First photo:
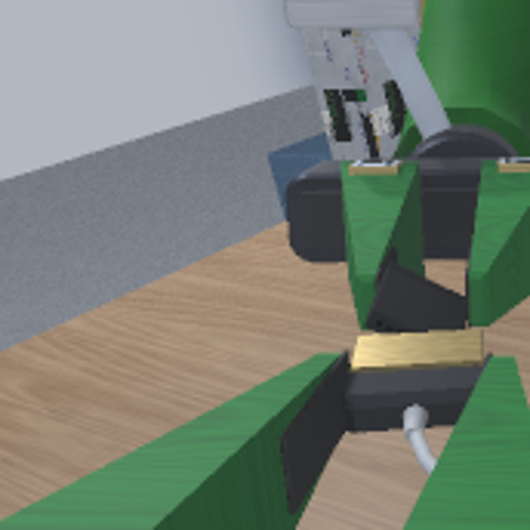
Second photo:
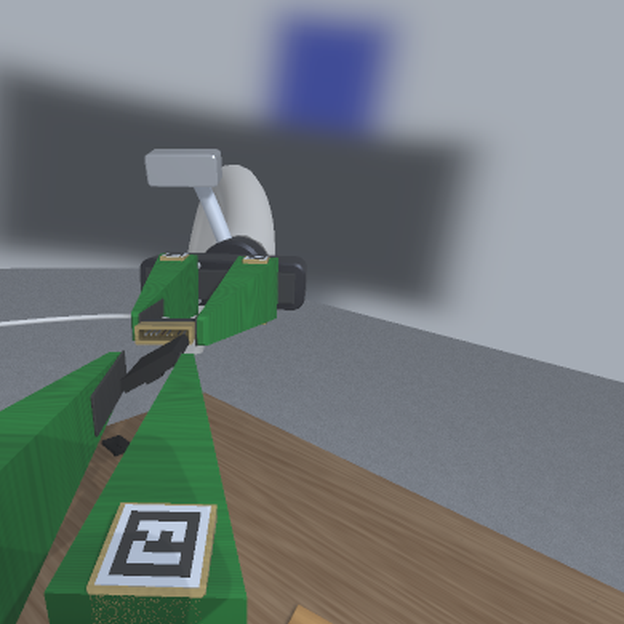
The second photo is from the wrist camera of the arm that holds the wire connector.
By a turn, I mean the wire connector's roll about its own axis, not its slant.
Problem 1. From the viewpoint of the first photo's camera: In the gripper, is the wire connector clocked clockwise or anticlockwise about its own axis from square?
Clockwise
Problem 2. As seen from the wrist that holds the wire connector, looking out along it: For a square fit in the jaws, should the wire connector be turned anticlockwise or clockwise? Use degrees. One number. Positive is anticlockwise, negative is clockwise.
-30.6
